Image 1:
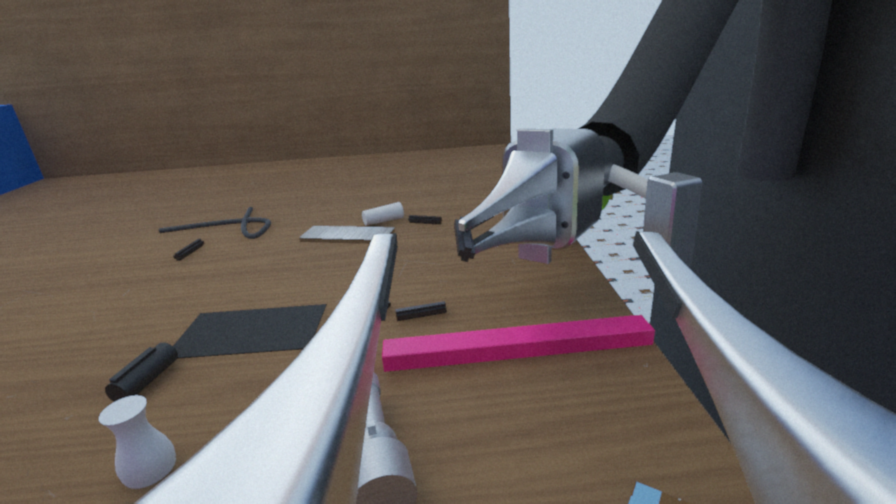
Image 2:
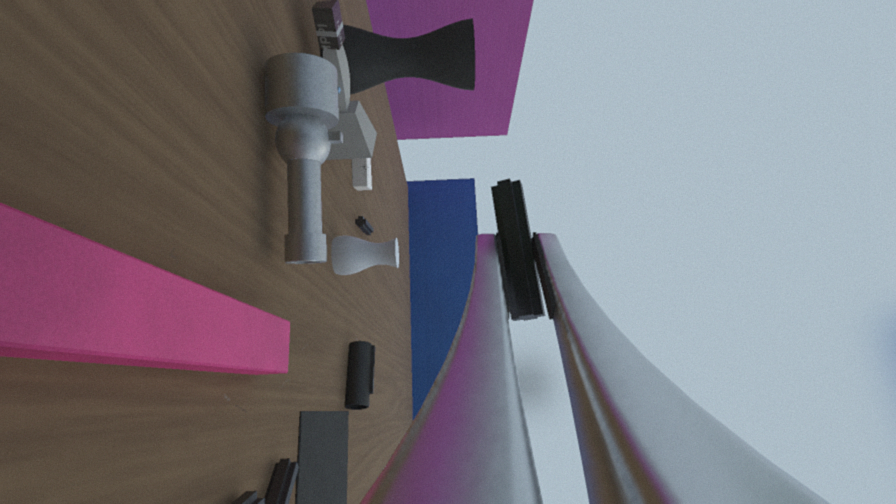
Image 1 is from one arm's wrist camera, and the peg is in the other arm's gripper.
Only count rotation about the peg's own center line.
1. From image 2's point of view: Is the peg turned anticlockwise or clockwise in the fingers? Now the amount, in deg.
18° anticlockwise
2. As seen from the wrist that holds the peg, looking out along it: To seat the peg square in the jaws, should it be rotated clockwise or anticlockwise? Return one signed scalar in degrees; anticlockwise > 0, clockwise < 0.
-18
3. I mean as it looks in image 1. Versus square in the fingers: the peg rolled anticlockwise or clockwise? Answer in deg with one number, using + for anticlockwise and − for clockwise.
-18
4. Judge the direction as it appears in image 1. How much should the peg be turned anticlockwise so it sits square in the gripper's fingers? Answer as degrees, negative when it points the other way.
18
